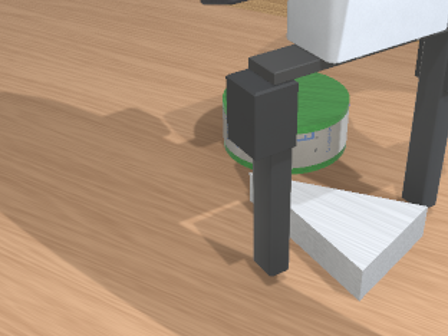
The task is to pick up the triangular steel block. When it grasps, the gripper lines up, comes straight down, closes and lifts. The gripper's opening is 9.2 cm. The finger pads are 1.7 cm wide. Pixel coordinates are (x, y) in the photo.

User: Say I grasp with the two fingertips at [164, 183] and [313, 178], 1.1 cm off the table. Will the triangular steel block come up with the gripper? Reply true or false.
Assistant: false
